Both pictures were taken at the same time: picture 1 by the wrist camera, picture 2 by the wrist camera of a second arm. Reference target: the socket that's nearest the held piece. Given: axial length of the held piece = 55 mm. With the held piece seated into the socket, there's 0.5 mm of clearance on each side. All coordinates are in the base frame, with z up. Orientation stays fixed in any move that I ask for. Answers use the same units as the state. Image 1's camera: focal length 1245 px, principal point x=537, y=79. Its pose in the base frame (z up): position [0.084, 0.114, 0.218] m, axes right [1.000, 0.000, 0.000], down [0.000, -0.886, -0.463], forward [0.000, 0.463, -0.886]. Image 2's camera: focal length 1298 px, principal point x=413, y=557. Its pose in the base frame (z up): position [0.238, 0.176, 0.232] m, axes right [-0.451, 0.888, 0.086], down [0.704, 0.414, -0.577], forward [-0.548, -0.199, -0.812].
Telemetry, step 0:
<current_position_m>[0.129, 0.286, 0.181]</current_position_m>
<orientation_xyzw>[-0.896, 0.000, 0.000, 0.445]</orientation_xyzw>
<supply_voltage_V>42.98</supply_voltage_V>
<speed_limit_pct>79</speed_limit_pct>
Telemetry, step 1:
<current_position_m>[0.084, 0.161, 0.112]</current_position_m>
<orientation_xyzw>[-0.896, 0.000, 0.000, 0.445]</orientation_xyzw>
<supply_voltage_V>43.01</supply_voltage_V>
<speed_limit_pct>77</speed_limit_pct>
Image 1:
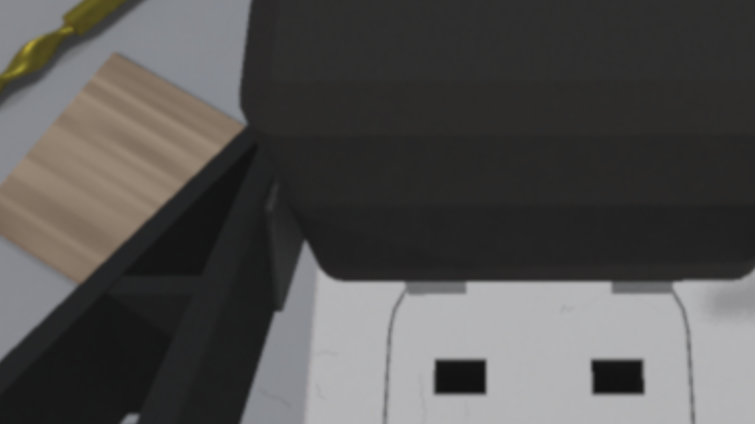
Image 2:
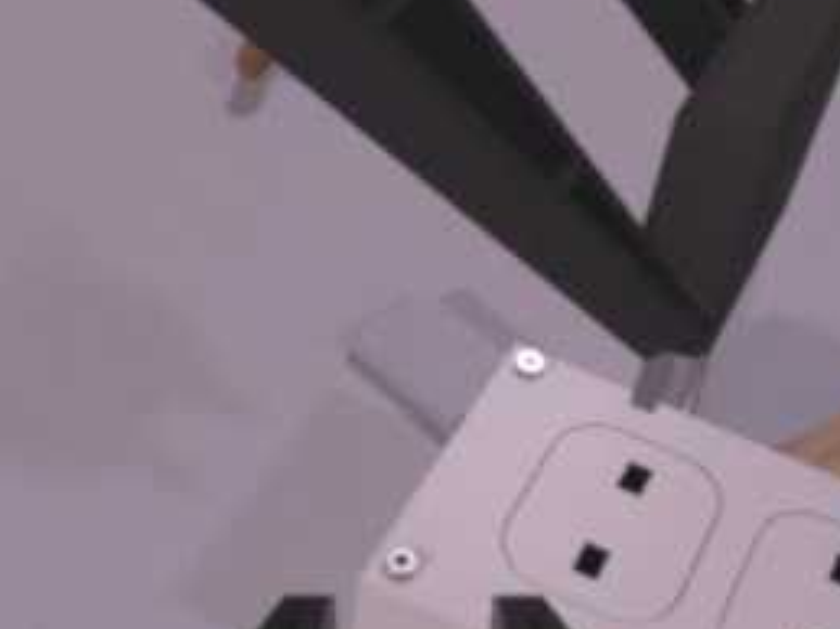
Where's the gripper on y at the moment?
0.161

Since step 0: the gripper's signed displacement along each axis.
[-0.045, -0.125, -0.069]

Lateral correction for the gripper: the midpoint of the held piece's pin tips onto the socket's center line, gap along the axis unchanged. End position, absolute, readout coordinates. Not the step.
[0.084, 0.161, 0.112]

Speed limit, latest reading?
77%
